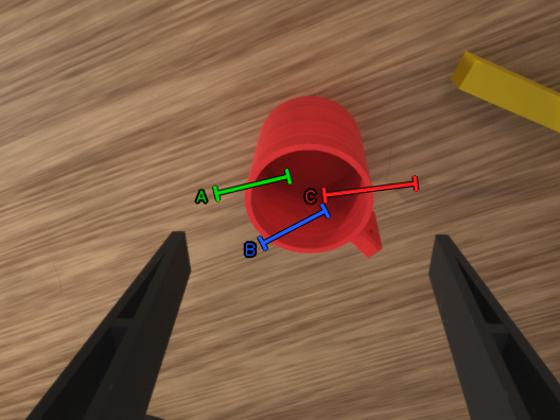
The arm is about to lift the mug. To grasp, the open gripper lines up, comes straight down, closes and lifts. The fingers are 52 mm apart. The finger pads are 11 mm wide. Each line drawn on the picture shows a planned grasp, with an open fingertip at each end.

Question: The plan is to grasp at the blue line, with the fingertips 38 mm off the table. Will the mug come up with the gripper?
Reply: No.
